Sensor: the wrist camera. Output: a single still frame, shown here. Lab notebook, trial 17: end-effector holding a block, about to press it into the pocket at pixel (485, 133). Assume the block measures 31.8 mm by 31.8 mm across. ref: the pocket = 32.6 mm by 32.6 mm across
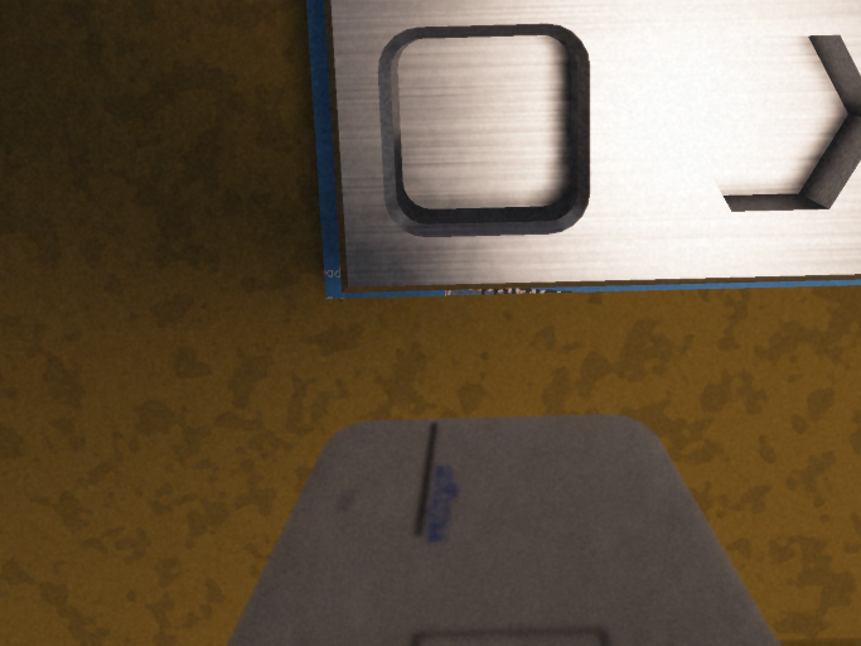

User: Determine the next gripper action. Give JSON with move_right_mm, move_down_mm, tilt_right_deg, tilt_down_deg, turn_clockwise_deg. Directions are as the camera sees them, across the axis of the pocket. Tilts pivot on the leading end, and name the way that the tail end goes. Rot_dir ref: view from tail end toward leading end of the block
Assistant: {"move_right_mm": -0.4, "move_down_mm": -31.9, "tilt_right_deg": 0, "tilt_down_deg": 6, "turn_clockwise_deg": 0}
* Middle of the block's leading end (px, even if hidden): (494, 581)
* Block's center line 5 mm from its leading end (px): (495, 607)
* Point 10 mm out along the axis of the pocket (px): (486, 139)
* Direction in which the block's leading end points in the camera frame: [0.00, -0.14, 0.99]
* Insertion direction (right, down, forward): [0.00, -0.24, 0.97]
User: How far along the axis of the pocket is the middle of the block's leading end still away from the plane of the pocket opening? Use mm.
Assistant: Can't tell exactly from nearly end-on: about 87 to 105 mm. A side view would settle it.
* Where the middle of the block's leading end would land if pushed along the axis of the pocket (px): (487, 309)
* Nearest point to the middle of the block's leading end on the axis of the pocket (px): (490, 243)
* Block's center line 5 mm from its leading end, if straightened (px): (495, 612)
